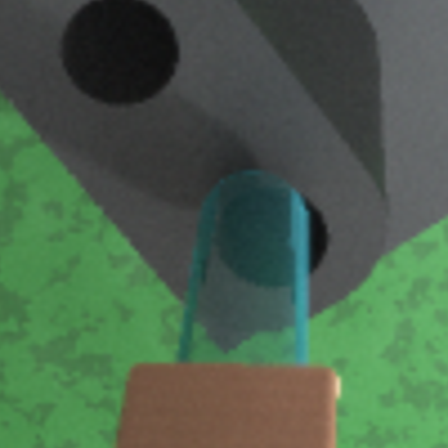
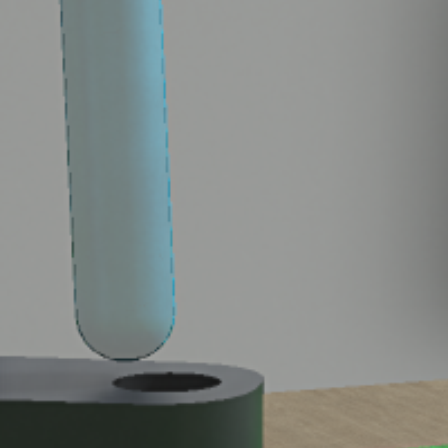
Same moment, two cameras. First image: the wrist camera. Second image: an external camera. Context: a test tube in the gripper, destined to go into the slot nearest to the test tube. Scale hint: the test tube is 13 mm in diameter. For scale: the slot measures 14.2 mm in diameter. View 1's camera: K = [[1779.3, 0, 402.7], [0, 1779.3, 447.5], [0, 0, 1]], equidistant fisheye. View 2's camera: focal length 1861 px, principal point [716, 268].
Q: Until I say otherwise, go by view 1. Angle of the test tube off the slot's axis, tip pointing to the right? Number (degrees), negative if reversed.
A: -0.4
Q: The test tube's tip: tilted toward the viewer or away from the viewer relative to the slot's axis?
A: Away
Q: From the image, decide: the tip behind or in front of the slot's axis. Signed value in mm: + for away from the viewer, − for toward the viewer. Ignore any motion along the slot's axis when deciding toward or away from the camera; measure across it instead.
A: -5.4
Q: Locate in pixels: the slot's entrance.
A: [271, 238]
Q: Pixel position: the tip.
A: [254, 206]
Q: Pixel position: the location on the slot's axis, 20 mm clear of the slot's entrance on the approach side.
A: [265, 317]
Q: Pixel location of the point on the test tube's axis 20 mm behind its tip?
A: [249, 269]
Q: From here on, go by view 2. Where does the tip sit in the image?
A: [127, 360]
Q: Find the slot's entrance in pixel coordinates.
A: [167, 382]
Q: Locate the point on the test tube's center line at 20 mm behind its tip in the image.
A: [121, 212]
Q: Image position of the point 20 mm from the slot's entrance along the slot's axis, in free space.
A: [168, 234]
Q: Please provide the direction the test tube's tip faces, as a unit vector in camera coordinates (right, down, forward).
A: [0.03, 1.00, 0.06]
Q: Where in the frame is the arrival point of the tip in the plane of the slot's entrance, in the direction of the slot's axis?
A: [127, 378]
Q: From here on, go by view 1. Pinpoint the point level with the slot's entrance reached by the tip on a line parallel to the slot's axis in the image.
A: [255, 197]
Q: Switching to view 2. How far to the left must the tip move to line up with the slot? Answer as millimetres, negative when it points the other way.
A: -5.1
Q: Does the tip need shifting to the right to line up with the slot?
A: Yes
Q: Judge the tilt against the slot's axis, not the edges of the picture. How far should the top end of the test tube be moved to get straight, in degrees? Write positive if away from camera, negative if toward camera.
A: -4.7°
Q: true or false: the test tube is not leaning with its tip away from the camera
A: true
